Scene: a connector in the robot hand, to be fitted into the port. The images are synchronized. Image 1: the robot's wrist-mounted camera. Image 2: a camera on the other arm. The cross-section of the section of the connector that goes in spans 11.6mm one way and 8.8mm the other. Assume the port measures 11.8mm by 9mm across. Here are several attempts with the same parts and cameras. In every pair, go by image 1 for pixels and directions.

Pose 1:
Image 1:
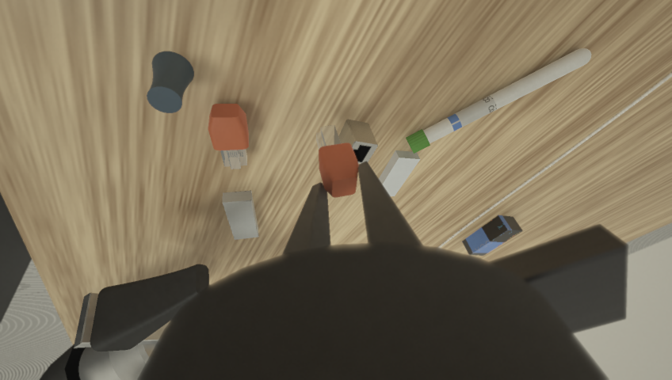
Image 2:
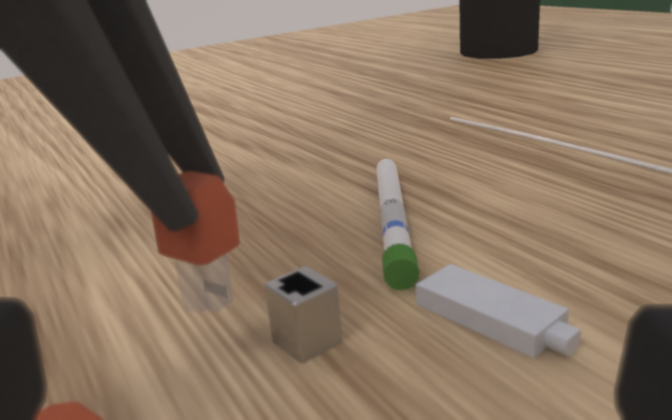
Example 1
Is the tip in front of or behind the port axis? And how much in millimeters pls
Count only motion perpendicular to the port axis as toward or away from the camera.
In front, 20.4 mm

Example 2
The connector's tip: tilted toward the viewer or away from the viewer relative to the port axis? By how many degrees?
Toward, 1.1 degrees
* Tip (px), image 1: (327, 134)
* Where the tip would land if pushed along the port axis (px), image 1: (327, 134)

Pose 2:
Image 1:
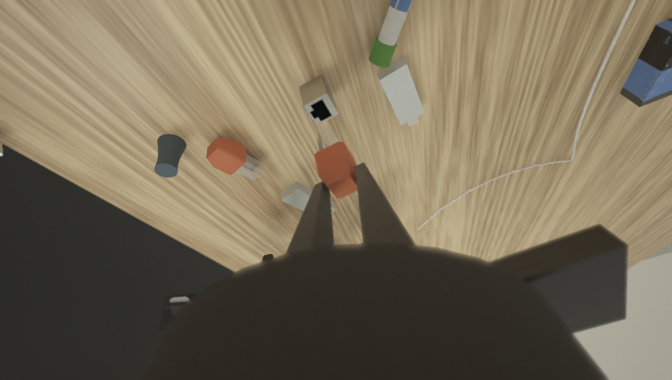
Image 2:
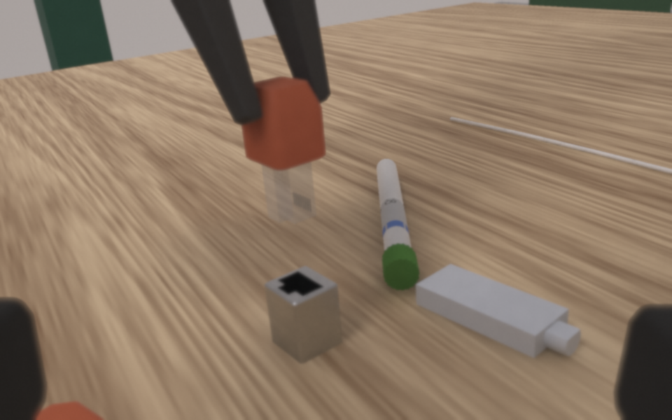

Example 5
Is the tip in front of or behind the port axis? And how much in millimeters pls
0.0 mm

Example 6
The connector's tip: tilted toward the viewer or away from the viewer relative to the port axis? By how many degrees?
0.0 degrees
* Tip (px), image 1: (328, 135)
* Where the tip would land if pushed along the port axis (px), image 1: (321, 110)

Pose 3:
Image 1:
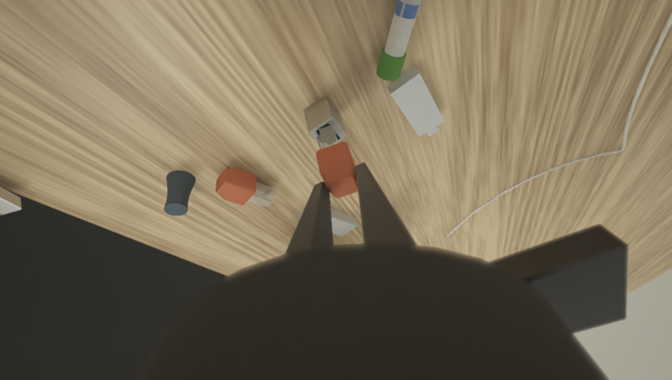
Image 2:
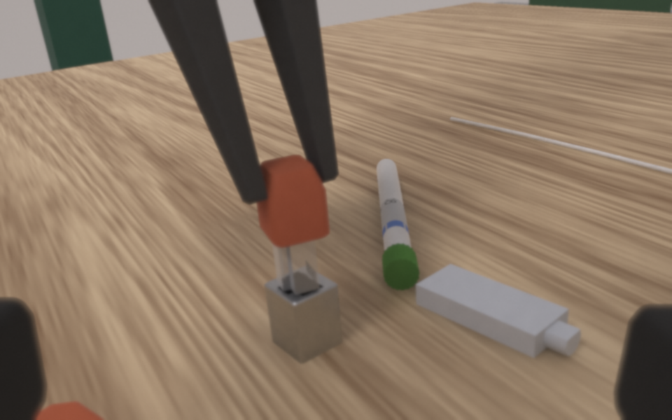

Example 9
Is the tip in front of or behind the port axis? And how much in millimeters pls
Behind, 0.1 mm

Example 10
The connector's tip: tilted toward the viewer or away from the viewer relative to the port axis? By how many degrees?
Toward, 0.3 degrees
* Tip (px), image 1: (328, 135)
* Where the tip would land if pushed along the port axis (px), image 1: (328, 134)

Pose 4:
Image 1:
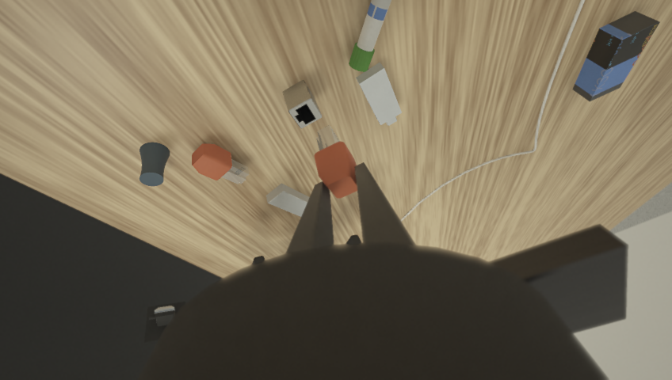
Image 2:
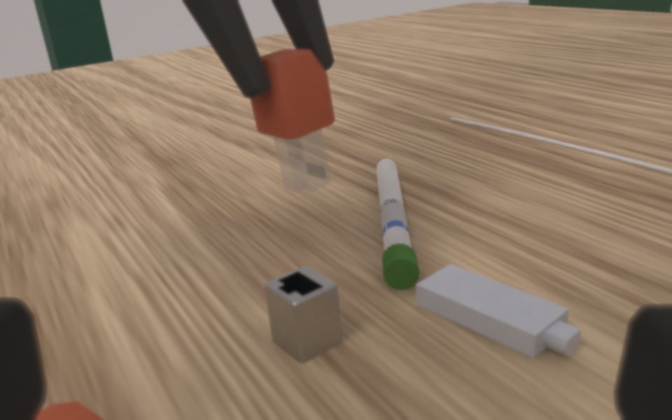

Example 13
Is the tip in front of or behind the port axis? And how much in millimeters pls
In front, 3.6 mm

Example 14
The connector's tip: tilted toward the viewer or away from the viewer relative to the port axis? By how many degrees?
Away, 2.0 degrees
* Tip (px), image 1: (328, 135)
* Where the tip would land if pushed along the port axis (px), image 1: (315, 104)

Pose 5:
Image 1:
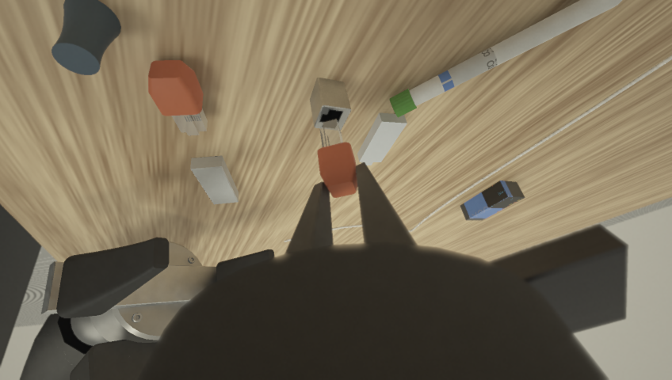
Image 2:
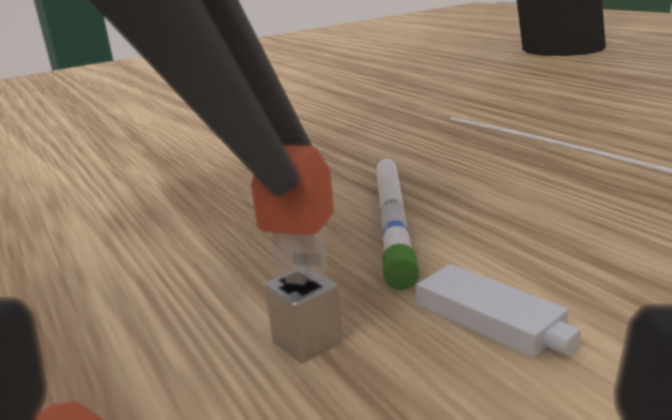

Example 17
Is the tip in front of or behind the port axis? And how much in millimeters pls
Behind, 1.7 mm

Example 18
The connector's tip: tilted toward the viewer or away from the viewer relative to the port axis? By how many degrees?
Toward, 0.2 degrees
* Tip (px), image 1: (332, 128)
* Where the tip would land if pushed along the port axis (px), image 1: (331, 122)

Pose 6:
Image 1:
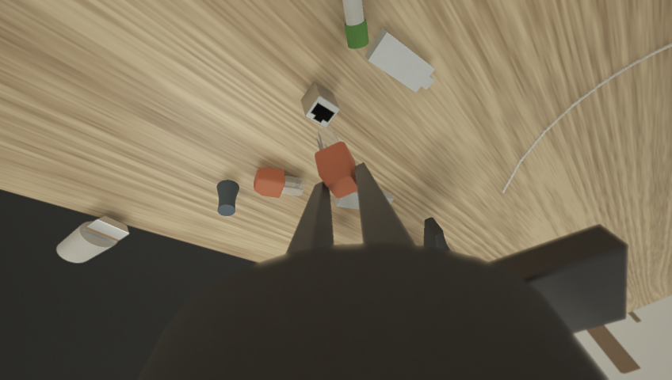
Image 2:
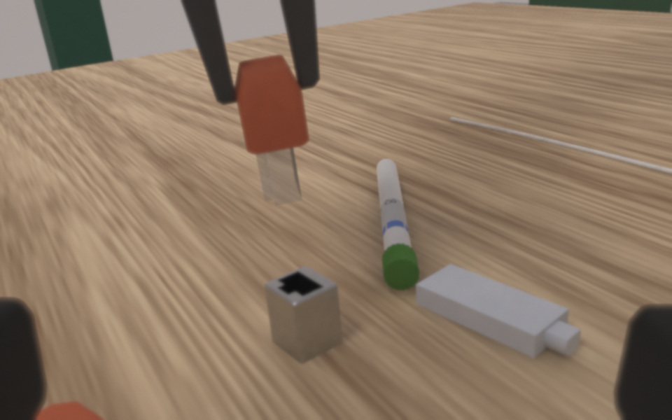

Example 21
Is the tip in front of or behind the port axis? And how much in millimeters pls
In front, 2.3 mm

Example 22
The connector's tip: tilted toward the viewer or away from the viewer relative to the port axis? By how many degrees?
Toward, 6.2 degrees
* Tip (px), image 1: (328, 135)
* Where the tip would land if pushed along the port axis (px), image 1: (319, 110)
